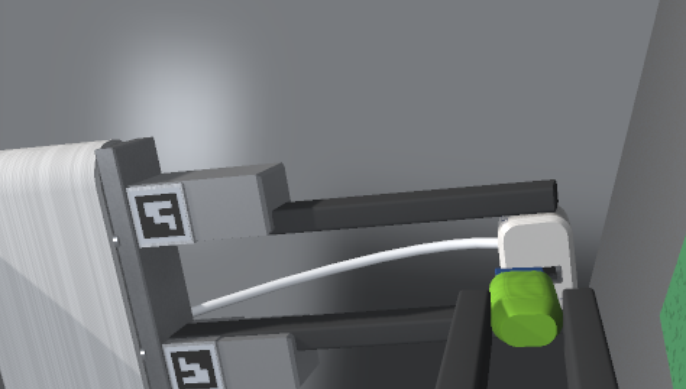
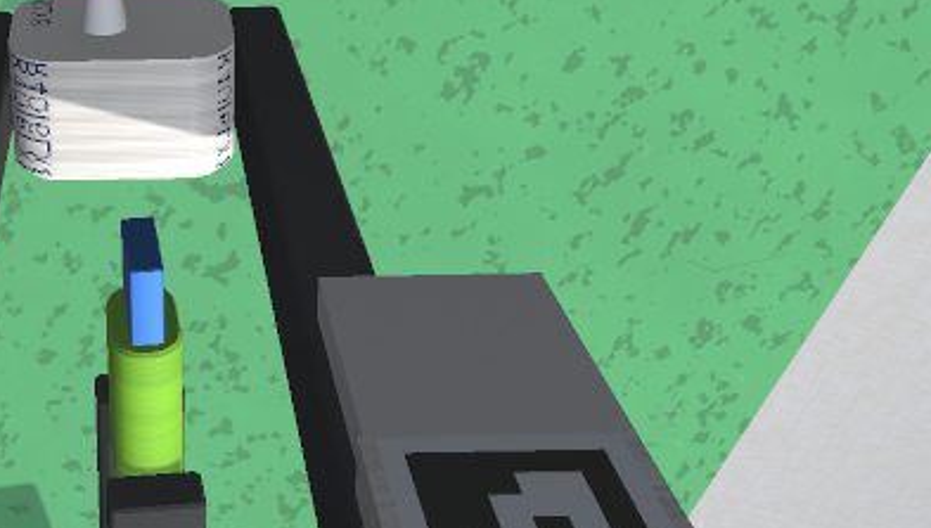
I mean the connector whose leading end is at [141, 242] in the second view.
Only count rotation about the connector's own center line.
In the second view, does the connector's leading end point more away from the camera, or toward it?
toward
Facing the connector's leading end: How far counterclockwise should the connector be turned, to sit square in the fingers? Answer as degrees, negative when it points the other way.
0
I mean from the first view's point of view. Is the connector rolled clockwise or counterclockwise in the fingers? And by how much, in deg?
0°
